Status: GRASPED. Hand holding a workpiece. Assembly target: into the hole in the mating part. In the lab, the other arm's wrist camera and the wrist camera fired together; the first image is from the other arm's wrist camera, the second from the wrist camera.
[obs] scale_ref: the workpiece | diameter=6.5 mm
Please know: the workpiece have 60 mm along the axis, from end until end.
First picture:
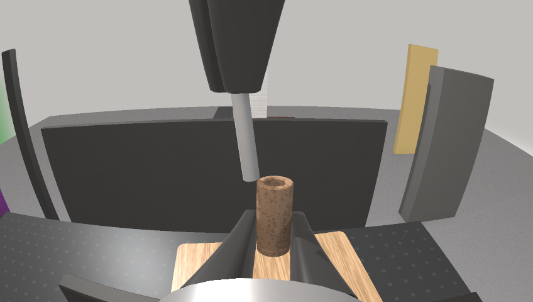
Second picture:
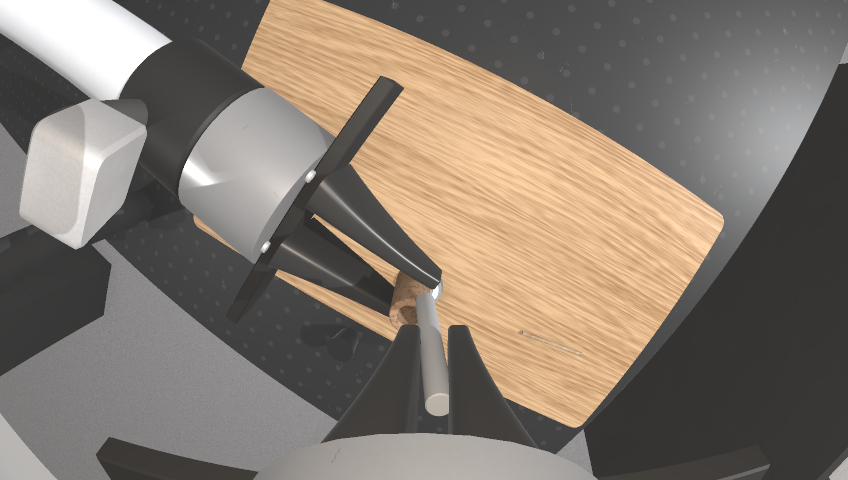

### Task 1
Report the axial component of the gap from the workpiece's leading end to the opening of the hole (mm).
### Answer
0.5 mm
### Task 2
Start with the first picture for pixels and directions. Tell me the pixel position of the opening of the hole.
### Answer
x=275, y=181
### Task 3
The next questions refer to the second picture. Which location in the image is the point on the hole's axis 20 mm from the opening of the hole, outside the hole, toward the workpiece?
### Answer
x=404, y=349
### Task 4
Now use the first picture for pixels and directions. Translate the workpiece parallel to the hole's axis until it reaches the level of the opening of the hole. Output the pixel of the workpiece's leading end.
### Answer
x=251, y=180
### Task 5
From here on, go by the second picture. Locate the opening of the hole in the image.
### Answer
x=408, y=317
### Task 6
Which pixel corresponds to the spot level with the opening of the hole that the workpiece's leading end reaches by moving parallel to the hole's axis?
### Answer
x=425, y=300
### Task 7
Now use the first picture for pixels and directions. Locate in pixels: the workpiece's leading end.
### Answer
x=251, y=179
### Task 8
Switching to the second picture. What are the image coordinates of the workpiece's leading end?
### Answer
x=425, y=300
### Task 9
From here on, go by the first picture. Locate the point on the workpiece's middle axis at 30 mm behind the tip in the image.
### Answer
x=240, y=101
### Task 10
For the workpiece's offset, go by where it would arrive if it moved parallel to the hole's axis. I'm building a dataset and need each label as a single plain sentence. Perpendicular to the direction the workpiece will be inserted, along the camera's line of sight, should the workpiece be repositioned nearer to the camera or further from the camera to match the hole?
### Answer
It should be repositioned nearer to the camera.
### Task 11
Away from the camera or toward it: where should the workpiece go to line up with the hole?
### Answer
Toward it
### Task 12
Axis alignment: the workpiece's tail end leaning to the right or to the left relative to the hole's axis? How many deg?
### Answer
left, 8 degrees
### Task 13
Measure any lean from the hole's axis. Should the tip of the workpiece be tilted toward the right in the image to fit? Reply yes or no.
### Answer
no
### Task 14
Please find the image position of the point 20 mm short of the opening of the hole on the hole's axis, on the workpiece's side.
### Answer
x=276, y=130
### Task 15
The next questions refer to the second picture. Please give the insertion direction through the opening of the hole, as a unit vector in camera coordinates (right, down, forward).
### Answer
[0.04, -0.36, 0.93]
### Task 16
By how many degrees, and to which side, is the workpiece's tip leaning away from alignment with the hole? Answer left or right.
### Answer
4 degrees, left
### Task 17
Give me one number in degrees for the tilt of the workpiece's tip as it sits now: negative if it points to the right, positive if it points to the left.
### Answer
+4°
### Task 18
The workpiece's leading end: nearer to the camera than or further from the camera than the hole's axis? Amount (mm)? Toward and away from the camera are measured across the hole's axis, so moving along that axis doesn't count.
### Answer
nearer, 7.5 mm
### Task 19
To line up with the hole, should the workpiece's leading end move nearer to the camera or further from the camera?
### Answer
further
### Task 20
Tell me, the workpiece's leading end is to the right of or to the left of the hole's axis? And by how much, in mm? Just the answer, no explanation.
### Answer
right, 5.1 mm
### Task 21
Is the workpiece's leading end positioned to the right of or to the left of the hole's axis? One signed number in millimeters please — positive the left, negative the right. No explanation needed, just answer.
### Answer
-5.1
